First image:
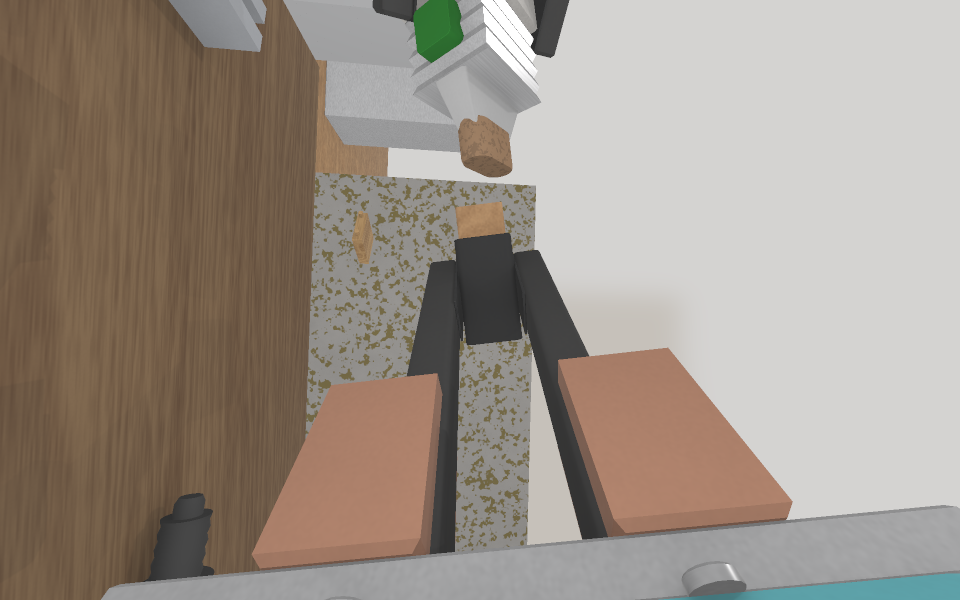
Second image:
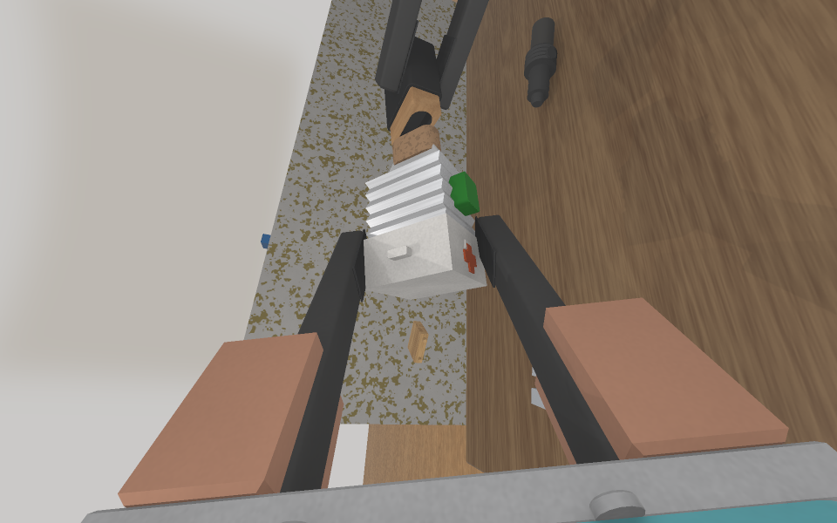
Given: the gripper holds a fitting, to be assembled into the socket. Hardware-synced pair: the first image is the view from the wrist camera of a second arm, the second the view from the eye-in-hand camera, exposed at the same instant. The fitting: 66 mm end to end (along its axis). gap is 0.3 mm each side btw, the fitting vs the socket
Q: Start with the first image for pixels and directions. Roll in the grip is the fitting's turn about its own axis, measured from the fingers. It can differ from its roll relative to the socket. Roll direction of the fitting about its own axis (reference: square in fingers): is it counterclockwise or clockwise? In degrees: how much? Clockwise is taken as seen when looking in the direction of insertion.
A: 28° counterclockwise
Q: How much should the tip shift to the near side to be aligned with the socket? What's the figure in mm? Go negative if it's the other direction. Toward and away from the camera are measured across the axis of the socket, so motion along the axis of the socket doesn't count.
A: -7
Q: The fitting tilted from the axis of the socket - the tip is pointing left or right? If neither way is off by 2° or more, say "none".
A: none
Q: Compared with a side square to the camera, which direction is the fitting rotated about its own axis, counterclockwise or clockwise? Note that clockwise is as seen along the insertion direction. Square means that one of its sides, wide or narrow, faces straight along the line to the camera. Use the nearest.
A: clockwise
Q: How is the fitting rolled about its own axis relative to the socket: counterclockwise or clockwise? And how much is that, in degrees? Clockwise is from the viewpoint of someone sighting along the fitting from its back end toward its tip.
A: 33° clockwise
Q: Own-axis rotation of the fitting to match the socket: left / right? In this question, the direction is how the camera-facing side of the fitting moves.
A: right
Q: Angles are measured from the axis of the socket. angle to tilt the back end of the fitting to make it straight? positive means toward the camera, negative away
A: +3°
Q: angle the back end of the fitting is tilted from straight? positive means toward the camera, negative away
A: -3°
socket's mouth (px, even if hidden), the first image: x=479, y=213
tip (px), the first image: x=488, y=167
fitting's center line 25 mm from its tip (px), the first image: x=479, y=91
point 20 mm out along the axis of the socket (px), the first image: x=472, y=155
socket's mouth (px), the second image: x=415, y=129
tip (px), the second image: x=415, y=138
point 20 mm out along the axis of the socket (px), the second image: x=419, y=164
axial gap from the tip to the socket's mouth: 13 mm
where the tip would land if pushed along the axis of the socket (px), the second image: x=412, y=115
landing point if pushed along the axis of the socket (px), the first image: x=493, y=207
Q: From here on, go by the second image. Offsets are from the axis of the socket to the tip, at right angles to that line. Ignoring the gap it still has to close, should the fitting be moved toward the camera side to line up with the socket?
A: No
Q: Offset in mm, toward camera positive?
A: 8 mm
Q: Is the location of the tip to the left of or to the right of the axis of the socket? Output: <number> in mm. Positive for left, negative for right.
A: 0
